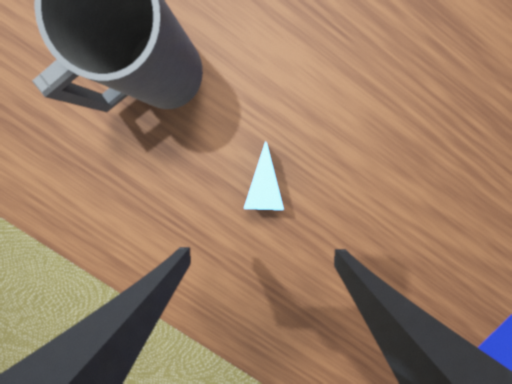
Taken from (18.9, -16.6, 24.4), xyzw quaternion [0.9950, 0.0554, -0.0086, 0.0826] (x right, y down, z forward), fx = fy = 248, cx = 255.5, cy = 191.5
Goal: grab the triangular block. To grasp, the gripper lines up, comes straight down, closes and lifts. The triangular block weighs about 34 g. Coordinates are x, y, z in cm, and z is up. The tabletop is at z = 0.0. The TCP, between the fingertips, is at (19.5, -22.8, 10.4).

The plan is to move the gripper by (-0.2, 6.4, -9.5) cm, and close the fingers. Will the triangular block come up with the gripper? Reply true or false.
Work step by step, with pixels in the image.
Open fingertips: (222, 149) and (314, 149)
Their height above the table: 0.9 cm
Way in: clear.
The fingers overlap it by 3.1 cm from their tips.
Width at the pads: 0.7 cm
Once gripped, the pads press on it about 15° from head-on.
Weight: about 34 g
Center of mass: (264, 183), 3.1 cm horizontally from the middle of where it's gripped
The pads can hold that.
Answer: true

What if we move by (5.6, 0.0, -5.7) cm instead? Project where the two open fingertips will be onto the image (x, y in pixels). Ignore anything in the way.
(277, 234) and (382, 235)

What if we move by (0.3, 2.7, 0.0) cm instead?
(199, 212) and (347, 213)

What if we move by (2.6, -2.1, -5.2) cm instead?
(238, 256) and (343, 258)
